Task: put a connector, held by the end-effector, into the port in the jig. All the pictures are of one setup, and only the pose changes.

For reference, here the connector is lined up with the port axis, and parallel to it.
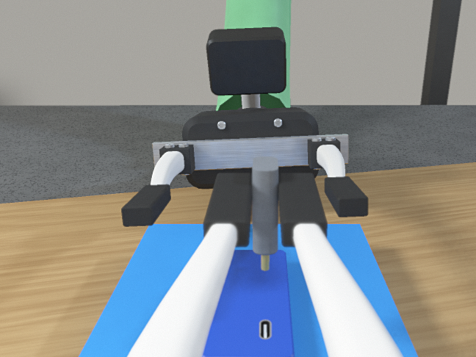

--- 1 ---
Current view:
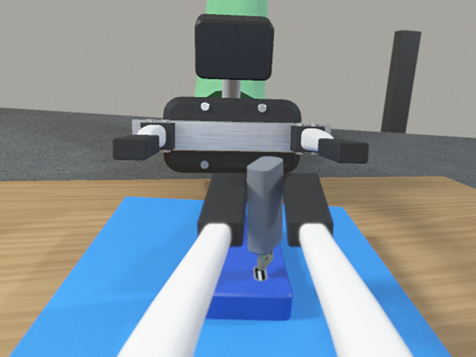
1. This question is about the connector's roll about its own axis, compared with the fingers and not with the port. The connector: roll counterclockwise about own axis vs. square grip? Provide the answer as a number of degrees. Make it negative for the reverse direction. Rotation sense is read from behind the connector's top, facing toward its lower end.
-25
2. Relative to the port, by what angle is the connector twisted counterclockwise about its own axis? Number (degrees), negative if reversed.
-29
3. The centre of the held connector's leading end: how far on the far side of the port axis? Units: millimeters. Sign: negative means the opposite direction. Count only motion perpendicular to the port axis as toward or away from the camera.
0.6

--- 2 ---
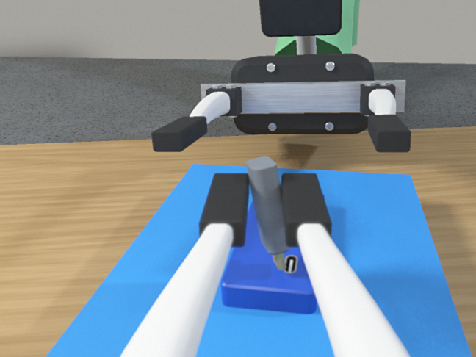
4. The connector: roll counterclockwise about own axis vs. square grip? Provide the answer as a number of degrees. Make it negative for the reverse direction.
14
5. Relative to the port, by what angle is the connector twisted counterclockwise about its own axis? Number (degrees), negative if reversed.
24
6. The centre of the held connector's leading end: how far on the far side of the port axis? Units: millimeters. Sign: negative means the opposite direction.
-3.7

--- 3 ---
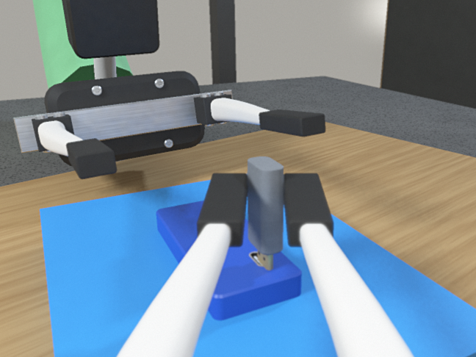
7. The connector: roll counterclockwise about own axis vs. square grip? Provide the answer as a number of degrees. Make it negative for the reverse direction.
26
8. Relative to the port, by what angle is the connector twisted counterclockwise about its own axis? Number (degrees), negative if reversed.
-1
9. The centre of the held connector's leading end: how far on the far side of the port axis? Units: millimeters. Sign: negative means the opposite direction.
-3.5

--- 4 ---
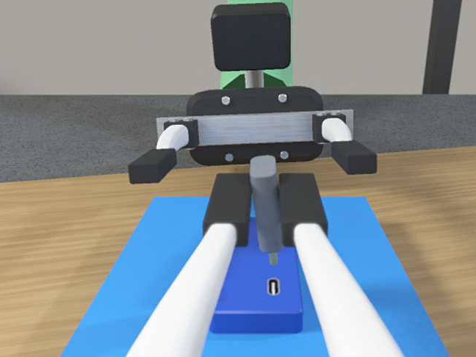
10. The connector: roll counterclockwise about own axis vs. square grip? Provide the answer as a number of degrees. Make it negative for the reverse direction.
0
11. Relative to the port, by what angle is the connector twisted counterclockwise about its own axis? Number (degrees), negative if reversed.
0
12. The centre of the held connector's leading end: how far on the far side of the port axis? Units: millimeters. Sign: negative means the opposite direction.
0.2

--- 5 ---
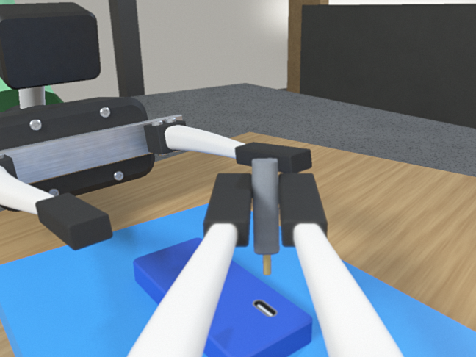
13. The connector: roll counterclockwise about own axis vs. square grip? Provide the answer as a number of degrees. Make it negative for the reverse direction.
0
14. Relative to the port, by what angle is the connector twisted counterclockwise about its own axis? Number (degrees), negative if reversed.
-39
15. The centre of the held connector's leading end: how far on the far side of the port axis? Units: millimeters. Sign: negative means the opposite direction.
1.1

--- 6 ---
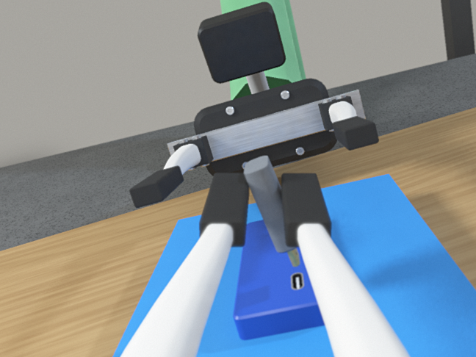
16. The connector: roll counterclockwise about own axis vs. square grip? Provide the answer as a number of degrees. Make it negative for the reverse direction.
0
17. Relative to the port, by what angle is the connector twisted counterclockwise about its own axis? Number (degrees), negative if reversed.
1
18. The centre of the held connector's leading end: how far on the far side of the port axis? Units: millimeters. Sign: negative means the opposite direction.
-0.5

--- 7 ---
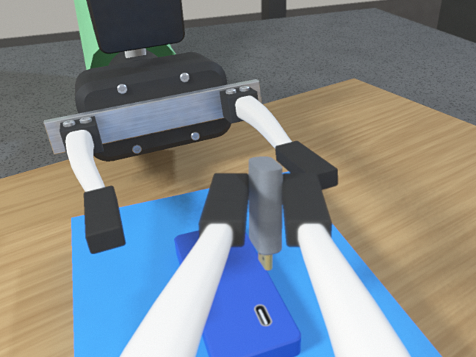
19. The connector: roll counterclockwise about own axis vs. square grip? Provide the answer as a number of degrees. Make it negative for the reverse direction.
19
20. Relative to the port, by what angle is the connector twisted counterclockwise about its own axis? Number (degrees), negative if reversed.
-1
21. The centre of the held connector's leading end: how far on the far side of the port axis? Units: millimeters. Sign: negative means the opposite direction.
0.9
